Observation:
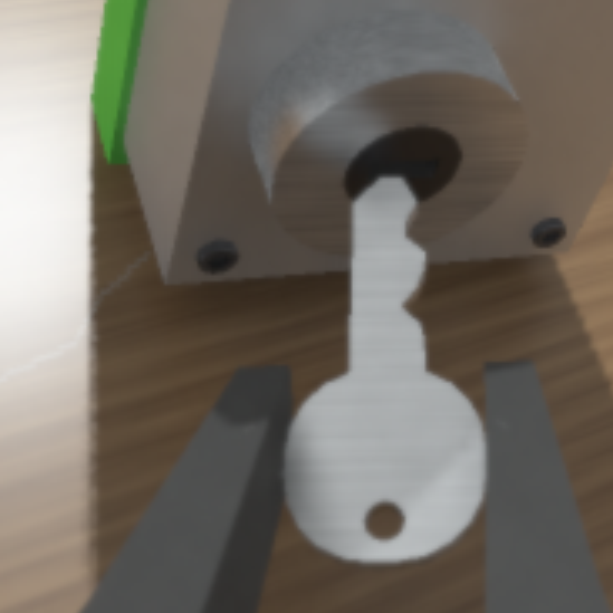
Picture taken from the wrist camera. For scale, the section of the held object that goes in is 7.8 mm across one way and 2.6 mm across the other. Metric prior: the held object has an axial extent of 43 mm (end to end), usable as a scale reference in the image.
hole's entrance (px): (403, 169)
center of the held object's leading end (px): (391, 183)
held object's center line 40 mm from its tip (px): (385, 539)
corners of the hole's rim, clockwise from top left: (372, 162), (440, 159), (433, 177), (366, 180)
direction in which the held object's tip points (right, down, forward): [-0.04, -0.90, 0.43]
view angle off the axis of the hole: 52°
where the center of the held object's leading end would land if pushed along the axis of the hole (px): (385, 168)
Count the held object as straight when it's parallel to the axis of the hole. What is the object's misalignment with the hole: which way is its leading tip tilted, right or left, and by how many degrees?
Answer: Right, 20 degrees
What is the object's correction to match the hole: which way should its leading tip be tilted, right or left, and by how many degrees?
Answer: Left, 20 degrees
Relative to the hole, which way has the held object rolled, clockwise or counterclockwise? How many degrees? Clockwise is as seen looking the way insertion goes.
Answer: counterclockwise, 21°
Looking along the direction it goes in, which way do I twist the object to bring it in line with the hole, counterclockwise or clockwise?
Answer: Twist it 21° clockwise.
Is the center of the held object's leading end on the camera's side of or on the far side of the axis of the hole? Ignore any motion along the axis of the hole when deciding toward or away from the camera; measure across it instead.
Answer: camera's side
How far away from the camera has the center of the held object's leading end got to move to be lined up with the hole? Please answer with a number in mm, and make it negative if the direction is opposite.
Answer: 1.3
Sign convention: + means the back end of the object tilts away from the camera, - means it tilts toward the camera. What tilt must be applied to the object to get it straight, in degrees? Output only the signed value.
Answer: -7
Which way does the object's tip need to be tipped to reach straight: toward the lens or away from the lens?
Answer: Away from the lens, by 7°.
